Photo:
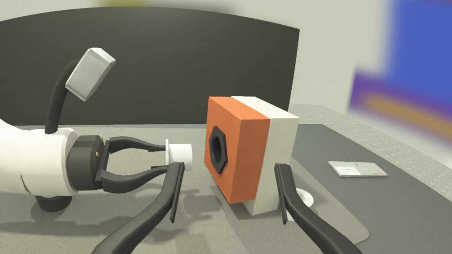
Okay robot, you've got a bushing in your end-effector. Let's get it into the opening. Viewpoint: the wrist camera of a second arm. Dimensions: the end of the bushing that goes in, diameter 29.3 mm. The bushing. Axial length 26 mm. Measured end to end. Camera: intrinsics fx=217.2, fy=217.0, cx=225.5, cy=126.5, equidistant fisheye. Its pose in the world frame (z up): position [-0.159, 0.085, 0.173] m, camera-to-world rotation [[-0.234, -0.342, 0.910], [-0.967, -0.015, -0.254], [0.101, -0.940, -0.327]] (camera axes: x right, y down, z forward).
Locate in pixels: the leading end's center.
(190, 157)
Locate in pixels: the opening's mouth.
(216, 149)
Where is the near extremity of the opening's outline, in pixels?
(220, 149)
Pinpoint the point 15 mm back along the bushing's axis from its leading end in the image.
(176, 157)
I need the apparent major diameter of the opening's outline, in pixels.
26
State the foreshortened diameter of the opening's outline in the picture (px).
9
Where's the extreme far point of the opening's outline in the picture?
(211, 150)
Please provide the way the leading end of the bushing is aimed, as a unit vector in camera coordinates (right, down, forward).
[0.96, 0.01, 0.29]
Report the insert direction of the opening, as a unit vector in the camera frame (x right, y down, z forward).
[0.92, -0.04, 0.39]
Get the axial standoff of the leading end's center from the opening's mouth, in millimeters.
30.5
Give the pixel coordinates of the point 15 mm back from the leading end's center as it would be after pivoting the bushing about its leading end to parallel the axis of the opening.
(176, 158)
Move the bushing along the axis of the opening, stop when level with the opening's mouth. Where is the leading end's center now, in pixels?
(217, 155)
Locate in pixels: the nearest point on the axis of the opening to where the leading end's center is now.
(189, 151)
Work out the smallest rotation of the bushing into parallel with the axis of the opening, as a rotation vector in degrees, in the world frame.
[0, 0, 6]
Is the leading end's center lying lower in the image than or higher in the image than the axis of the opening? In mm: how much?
6.3 mm lower
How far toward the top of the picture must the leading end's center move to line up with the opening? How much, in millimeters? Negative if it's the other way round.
6.3
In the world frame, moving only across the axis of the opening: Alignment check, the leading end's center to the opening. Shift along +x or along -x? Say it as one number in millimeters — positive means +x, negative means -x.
5.3
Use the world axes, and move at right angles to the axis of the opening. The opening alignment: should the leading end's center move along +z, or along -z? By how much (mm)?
4.3 mm +z
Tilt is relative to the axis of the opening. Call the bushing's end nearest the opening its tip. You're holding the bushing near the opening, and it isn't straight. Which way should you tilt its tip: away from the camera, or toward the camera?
away
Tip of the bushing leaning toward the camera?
Yes
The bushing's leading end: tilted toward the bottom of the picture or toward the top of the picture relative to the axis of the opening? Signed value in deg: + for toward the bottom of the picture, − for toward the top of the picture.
3.3
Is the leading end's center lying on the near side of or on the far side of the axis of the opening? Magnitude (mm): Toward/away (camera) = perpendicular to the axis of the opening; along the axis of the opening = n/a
Can't tell exactly from this view: probably between 9.0 mm to the near side and 5.0 mm to the far side. A closer look or another angle would help.
